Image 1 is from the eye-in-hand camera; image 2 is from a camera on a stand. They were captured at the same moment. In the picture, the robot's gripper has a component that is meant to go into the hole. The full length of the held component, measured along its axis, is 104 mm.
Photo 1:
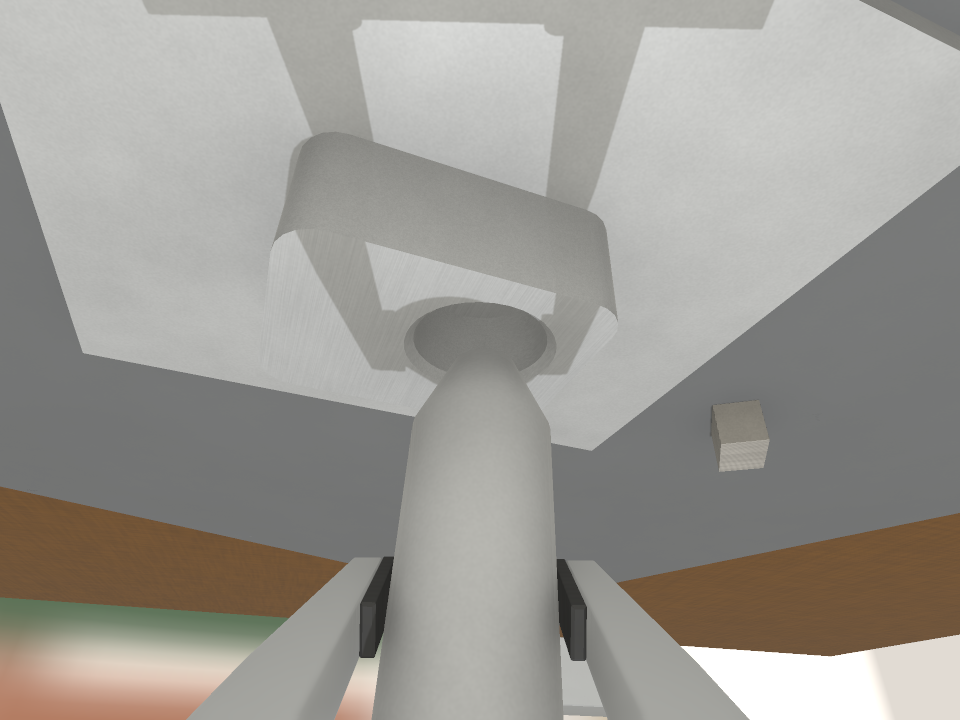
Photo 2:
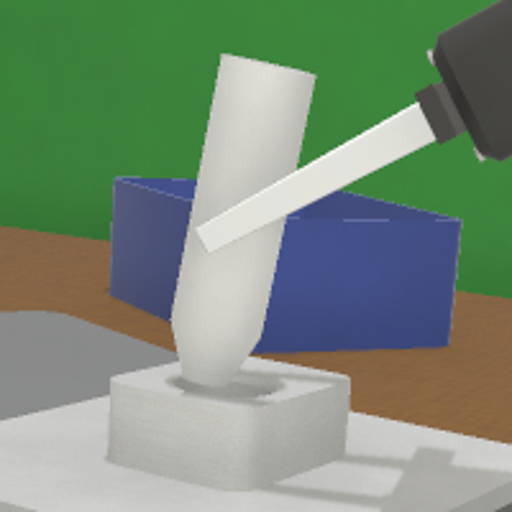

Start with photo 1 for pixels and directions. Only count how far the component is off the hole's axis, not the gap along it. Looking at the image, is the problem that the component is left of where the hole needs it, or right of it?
It's right of it.
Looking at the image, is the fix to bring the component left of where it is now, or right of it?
The fix is to bring it left.
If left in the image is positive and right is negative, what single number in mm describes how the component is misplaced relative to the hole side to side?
-1.1 mm
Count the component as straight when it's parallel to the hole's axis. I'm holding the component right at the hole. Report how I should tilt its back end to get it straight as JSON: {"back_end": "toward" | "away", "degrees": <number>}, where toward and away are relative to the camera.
{"back_end": "away", "degrees": 8}
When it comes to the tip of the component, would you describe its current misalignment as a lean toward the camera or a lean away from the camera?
Away
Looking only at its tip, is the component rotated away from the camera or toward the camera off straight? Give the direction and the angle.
Away from the camera, 8°
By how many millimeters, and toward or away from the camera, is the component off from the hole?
6.8 mm away from the camera.
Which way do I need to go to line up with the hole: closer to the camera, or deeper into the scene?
Closer to the camera.
